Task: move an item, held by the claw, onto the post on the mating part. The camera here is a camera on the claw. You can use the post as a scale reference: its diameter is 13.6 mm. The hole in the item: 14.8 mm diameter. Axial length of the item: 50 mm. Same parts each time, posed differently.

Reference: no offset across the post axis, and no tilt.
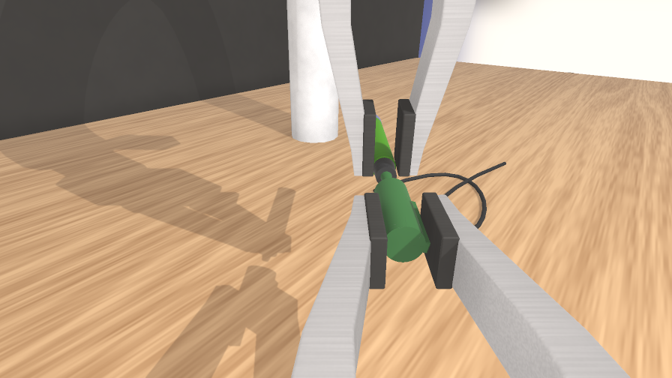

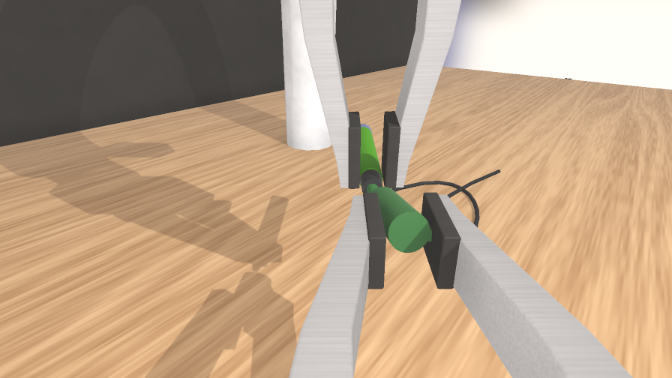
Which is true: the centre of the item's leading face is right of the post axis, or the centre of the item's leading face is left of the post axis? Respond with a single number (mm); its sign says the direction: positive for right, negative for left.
4
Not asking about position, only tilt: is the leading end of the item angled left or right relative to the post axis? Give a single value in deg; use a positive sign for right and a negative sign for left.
-9
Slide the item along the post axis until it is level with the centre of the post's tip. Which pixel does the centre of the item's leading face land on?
[380, 195]
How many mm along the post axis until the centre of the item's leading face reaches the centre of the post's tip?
9 mm

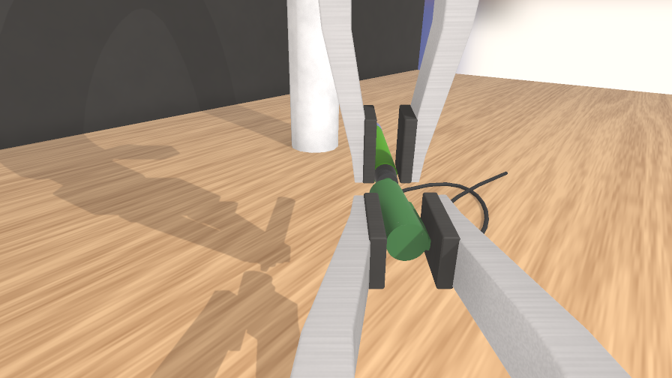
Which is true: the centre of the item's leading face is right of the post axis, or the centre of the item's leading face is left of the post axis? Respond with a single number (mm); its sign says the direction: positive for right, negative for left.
-3
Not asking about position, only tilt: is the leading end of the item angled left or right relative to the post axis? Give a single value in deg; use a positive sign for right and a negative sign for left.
-4
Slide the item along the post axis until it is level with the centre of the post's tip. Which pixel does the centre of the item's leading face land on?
[384, 189]
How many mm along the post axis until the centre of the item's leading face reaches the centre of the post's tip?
6 mm

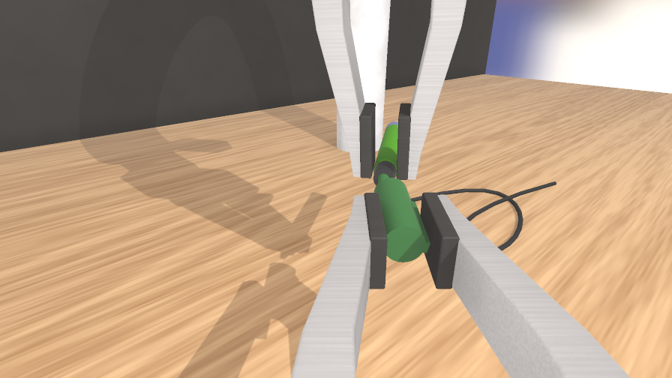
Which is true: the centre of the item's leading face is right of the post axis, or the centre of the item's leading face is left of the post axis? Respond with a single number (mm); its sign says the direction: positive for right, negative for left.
5
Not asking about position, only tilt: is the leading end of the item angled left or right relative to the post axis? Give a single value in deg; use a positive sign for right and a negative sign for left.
-11
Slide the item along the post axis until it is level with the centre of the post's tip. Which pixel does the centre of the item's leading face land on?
[391, 183]
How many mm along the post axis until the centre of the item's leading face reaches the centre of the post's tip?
13 mm

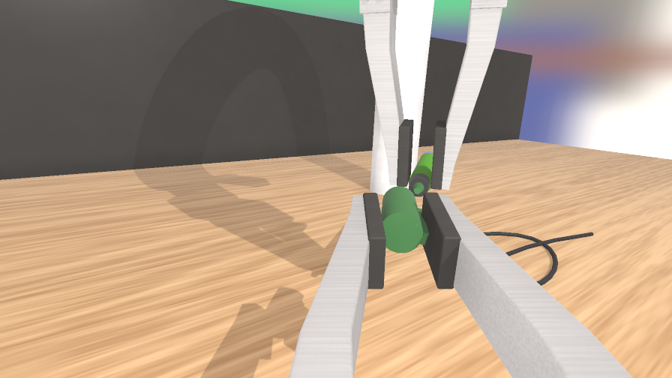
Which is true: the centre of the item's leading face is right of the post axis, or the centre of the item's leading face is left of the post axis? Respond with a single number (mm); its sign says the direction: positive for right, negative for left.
-7
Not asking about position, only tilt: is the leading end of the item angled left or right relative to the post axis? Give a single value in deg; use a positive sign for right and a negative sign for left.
-8
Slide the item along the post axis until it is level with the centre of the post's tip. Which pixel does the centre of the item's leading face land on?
[405, 189]
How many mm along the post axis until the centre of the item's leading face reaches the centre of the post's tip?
Can't tell exactly when looking along the axis: roughly 9 to 34 mm. A look from the side would help.

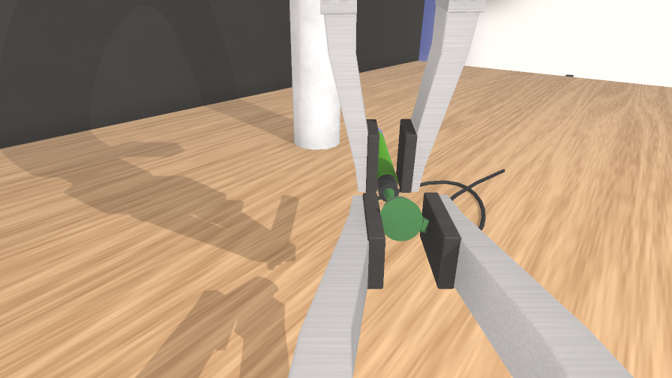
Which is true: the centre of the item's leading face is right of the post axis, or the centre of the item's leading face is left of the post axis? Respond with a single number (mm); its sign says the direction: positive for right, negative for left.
3
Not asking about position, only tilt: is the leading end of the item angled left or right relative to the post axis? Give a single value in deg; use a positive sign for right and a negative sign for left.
0
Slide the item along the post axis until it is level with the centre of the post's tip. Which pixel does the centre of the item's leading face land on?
[394, 196]
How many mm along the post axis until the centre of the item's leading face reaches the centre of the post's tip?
20 mm

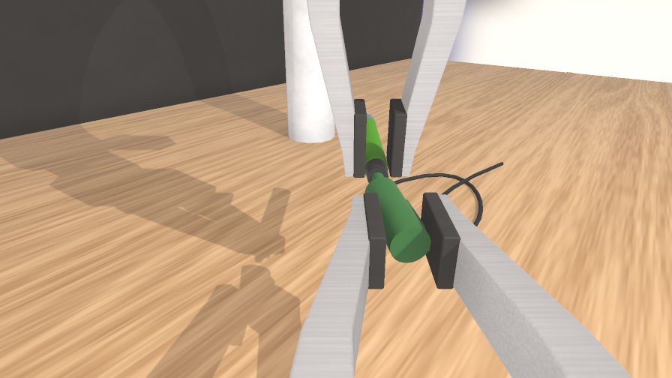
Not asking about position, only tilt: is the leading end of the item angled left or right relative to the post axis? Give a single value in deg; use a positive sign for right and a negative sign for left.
-9
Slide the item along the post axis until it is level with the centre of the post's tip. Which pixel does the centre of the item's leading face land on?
[379, 184]
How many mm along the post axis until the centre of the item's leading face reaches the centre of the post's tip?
9 mm

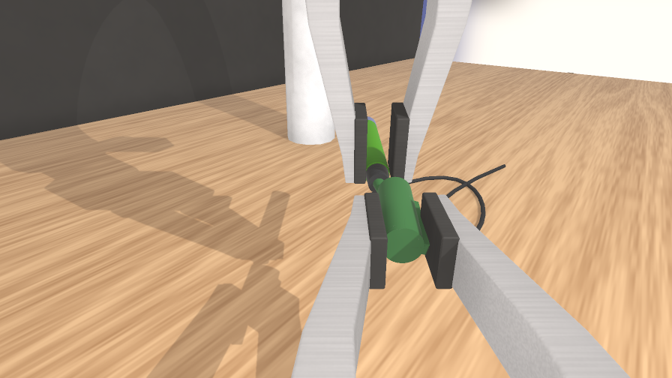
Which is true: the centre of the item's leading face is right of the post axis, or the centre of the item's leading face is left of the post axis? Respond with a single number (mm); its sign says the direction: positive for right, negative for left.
7
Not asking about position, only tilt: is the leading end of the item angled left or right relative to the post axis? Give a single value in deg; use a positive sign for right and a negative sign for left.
3
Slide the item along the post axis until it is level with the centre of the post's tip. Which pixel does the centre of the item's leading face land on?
[394, 191]
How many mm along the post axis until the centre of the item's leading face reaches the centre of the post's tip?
1 mm
